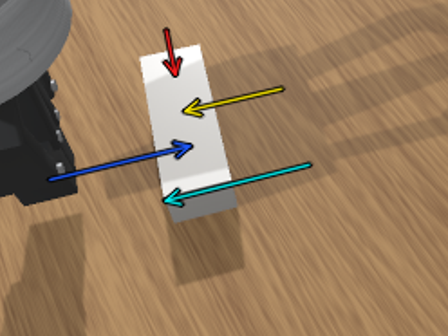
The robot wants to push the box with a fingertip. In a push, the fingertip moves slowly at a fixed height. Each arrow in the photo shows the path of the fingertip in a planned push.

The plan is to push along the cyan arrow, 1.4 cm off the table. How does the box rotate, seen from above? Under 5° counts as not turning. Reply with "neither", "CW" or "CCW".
CW

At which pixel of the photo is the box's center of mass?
[187, 129]

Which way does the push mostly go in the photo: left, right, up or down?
left
